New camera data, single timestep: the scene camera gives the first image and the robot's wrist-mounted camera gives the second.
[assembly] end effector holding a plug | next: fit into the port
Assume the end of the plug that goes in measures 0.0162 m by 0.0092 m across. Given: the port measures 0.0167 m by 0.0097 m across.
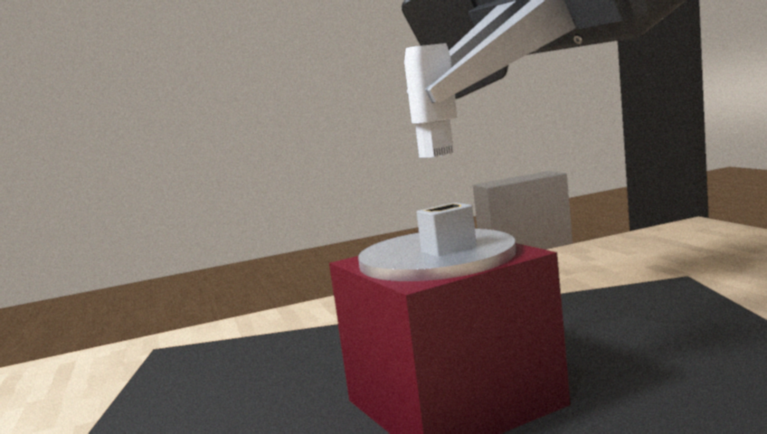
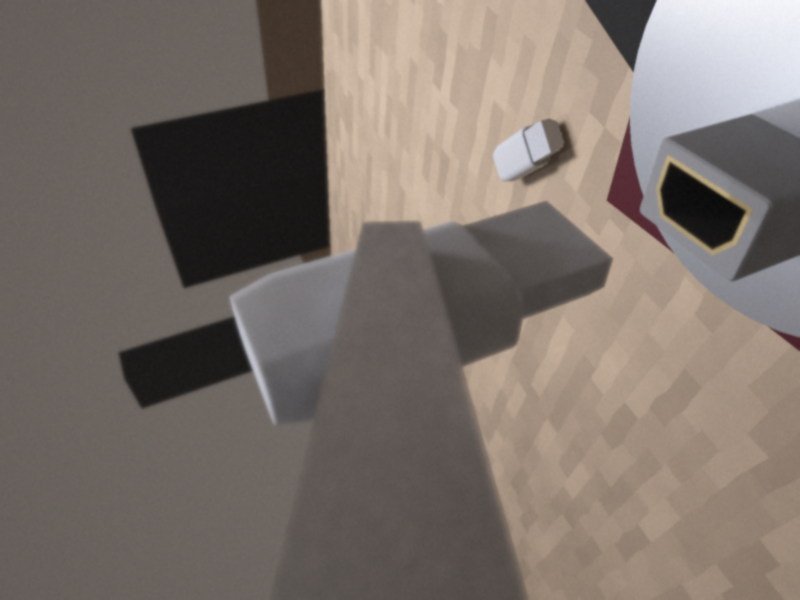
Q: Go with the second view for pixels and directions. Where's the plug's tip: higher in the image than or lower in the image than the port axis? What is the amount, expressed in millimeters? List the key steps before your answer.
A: Tip at (573, 251), port at (696, 208)
Gap along the axis ≈ 26.0 mm
Pushed straight in, it lands at (697, 209)
Its miss has a component of 1.0 px toward the bottom of the picture
Scale that way ≈ 5.84 px/mm
Offset = 1.0 / 5.84 = 0.2 mm
Answer: Lower, 0.2 mm
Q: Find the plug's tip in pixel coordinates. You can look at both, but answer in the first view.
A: (438, 155)
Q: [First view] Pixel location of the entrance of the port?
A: (444, 208)
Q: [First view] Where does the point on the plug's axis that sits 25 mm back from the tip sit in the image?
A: (432, 103)
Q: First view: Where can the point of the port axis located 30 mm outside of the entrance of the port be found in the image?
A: (437, 147)
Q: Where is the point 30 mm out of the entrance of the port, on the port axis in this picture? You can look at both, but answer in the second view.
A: (551, 257)
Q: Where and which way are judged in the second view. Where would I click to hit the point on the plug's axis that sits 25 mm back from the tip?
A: (432, 298)
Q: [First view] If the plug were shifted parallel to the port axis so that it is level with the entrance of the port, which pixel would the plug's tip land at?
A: (444, 207)
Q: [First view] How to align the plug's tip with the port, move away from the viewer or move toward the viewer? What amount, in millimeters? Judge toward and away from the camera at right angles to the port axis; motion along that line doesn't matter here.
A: Toward, 0.1 mm
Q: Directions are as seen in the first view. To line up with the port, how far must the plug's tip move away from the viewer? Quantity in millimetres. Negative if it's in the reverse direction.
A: -0.1
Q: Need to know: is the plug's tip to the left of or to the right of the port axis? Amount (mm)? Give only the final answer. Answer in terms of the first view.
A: Right, 0.2 mm
